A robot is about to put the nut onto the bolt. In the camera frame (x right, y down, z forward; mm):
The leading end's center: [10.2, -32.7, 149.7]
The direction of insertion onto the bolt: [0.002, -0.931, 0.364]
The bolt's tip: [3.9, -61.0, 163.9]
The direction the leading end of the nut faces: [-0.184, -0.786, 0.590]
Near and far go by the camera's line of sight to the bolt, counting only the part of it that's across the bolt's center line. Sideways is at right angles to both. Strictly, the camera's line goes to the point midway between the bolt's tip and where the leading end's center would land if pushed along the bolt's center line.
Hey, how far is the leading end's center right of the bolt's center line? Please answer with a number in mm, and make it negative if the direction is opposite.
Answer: 6
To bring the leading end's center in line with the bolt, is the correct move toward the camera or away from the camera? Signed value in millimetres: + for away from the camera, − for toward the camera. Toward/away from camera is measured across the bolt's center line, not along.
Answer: 3
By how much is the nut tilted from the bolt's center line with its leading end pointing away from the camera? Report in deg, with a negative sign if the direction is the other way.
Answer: 15
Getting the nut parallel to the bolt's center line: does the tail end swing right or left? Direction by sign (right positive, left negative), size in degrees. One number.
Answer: -12
